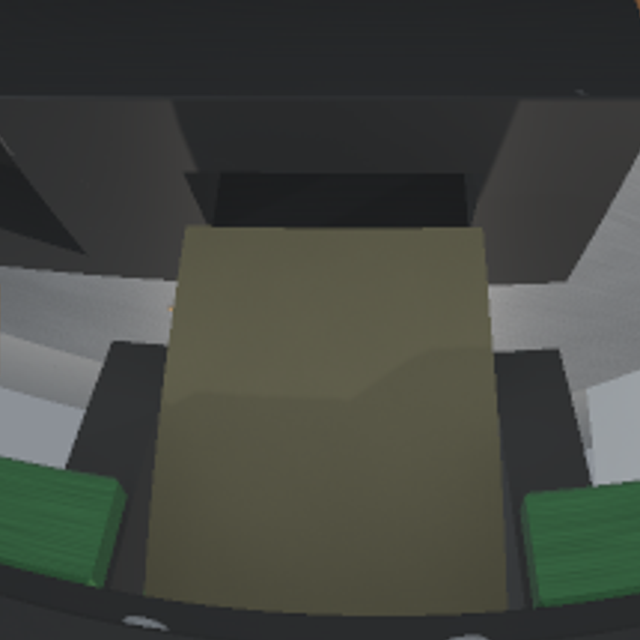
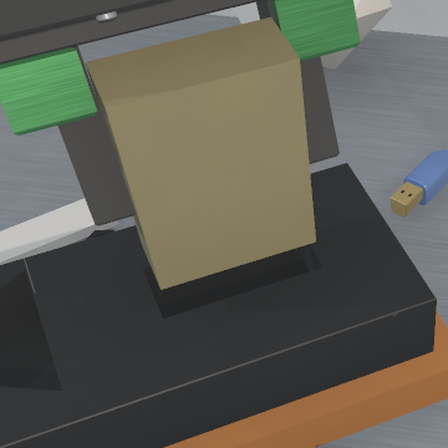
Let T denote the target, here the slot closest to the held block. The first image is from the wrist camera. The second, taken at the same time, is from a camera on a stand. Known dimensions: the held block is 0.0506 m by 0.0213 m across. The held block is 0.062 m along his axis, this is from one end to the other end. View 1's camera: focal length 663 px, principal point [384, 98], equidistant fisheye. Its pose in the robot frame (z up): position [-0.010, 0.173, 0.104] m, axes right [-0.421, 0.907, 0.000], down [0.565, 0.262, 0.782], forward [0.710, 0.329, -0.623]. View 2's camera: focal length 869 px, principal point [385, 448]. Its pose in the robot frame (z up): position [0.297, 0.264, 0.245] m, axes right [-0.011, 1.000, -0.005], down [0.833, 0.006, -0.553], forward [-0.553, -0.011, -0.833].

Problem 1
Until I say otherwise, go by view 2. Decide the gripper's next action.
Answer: It's lined up and straight, so push it straight in.
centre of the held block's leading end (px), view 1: [335, 255]
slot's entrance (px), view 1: [334, 207]
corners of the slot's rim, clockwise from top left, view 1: [182, 171], [483, 173], [469, 235], [211, 233]
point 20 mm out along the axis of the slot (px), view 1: [330, 307]
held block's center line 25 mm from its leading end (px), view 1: [331, 390]
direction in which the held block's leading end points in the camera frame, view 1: [-0.01, -0.78, 0.63]
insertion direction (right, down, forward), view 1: [0.00, -0.78, 0.62]
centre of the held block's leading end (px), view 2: [229, 243]
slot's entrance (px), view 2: [232, 267]
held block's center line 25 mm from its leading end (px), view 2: [216, 178]
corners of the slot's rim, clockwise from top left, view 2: [142, 267], [296, 220], [322, 267], [163, 318]
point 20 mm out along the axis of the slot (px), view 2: [222, 220]
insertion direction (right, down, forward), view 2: [0.01, 0.55, 0.83]
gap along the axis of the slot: 10 mm
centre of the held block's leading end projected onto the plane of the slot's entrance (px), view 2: [234, 266]
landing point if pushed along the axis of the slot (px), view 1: [337, 207]
